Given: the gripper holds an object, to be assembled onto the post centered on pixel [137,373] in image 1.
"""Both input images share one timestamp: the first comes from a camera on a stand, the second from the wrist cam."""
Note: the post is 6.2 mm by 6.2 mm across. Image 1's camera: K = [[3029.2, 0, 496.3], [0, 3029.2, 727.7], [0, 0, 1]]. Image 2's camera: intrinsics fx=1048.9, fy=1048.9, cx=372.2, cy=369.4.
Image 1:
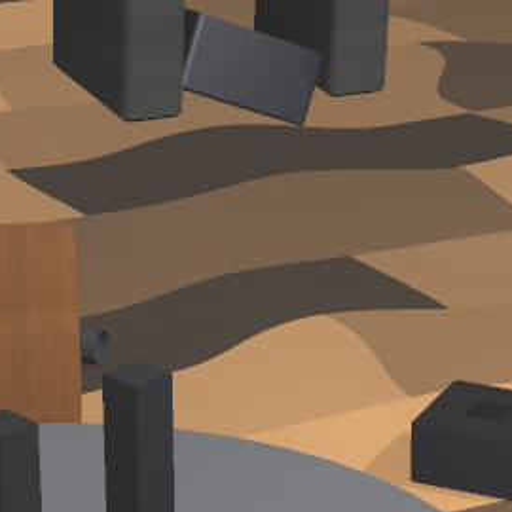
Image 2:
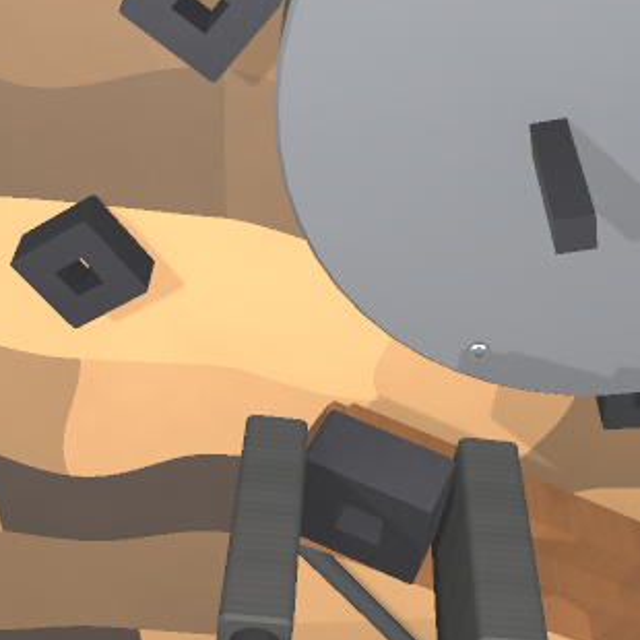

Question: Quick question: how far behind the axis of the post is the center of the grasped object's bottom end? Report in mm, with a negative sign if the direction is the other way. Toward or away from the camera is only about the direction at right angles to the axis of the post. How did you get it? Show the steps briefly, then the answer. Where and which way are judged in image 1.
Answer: Image 1: leading end at (208, 97), post at (137, 373)
Image 2: leading end at (385, 472), post at (575, 234)
Let g be the gap along the axis, d the offset away from image 1's camera, and s the offset to the right in image 1
s ≈ 9.9 mm
In image 1 it looks 36.4 mm out along the axis: 0.92 g + 0.38 d - 0.01 s = 36.4
In image 2 it looks -35.6 mm across the axis (right is positive): -0.8 d - 0.61 s = -35.6
Solving: g = 24.4 mm, d = 37.0 mm
So: 37.0
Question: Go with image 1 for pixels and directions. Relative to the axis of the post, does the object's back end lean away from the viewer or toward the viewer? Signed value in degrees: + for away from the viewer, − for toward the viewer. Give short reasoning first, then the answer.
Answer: If it were straight, the object would be seen about 73° from end-on
It's seen about 90° from end-on
Its back end leans 90 - 73 = 17° away from the viewer, so its leading end points toward the viewer
So: 17
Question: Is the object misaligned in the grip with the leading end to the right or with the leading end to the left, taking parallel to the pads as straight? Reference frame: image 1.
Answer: left
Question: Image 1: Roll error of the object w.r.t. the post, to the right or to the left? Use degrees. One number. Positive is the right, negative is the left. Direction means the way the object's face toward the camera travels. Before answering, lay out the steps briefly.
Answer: Across its leading end, its midline runs from (145, 77) to (270, 117)
Matched to the post, that would run from (158, 81) to (256, 113)
So it's rolled about 18° to the left
So: -18
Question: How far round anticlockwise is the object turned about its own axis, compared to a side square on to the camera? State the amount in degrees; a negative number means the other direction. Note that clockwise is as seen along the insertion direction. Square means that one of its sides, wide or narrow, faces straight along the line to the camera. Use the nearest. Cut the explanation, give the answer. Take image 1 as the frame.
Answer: 28
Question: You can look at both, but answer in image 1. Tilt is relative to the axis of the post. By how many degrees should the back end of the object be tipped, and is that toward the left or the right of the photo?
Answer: 17°, toward the left.
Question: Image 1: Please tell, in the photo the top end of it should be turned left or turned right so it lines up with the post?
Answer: left
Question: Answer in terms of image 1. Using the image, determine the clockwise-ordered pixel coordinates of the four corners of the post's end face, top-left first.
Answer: (102, 372), (138, 359), (172, 373), (135, 386)
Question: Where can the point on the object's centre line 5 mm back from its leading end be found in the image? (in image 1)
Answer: (219, 61)
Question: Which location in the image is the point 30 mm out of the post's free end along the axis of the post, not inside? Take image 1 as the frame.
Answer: (131, 143)
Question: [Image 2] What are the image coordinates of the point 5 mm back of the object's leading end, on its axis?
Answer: (372, 498)
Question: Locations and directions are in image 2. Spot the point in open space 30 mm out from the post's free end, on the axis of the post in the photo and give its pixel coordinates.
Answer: (611, 367)
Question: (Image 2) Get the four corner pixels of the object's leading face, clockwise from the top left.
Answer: (330, 406), (459, 460), (436, 534), (320, 484)
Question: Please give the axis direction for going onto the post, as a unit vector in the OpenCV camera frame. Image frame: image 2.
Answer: [-0.01, -0.66, 0.75]
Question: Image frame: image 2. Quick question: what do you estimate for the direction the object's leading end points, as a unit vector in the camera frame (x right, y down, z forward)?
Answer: [0.40, -0.67, 0.63]
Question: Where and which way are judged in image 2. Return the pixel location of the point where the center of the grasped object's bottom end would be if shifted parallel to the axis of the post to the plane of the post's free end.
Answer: (382, 365)
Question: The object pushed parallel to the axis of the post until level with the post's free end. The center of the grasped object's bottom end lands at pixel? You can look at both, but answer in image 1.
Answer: (210, 268)
